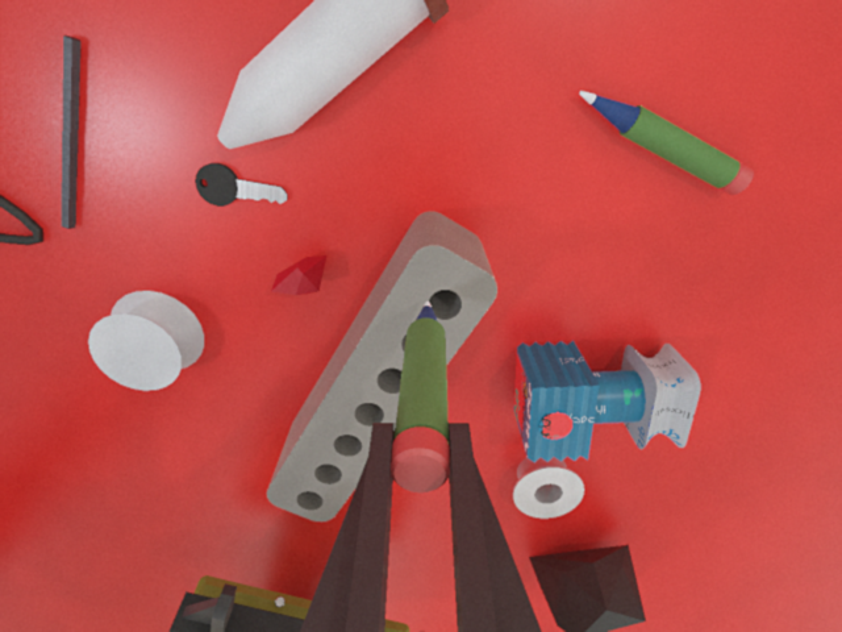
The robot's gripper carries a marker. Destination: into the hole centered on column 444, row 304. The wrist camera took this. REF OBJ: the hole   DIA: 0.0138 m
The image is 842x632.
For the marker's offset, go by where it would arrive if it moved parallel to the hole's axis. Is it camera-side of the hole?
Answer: Yes.
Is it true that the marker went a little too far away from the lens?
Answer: No
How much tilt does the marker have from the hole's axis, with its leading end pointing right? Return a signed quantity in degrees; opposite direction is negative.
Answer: 2
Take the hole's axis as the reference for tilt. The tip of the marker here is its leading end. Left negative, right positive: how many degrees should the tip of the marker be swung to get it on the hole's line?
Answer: -2°
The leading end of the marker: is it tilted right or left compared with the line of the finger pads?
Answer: Right
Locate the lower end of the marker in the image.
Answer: (427, 302)
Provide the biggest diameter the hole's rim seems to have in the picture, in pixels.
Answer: 34
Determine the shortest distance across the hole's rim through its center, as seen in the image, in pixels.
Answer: 30
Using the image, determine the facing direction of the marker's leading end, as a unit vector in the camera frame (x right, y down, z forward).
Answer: [0.03, -0.45, 0.89]
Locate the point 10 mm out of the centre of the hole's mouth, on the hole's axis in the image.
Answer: (446, 316)
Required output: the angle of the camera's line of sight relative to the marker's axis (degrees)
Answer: 25
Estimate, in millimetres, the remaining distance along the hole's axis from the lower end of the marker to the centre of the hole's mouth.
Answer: 8.5 mm
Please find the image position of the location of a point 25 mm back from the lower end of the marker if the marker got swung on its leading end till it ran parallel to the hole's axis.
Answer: (428, 334)
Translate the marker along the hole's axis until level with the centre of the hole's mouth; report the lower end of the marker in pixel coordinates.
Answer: (427, 293)
